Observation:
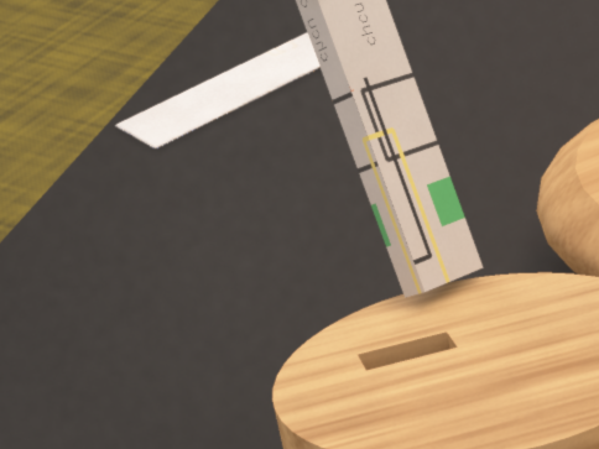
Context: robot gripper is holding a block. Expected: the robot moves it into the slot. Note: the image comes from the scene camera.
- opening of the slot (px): (407, 350)
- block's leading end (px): (444, 282)
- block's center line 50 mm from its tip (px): (371, 82)
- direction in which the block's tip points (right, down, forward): [0.34, 0.94, 0.09]
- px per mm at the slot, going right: 4.5
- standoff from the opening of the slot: 2.3 mm
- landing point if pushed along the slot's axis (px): (445, 291)

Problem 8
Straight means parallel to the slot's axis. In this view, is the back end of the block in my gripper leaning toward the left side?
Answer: Yes

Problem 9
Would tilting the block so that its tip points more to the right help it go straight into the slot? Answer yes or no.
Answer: no

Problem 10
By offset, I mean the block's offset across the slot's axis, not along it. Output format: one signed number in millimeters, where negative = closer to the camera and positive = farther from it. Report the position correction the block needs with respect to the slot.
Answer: -29.7

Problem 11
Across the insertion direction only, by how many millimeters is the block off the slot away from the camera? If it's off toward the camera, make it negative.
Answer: +29.7 mm

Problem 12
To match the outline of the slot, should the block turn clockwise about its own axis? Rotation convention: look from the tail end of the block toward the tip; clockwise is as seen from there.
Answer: yes

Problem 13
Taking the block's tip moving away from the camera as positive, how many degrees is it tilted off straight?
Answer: -19°

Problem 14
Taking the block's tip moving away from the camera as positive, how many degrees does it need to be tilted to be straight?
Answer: 19°
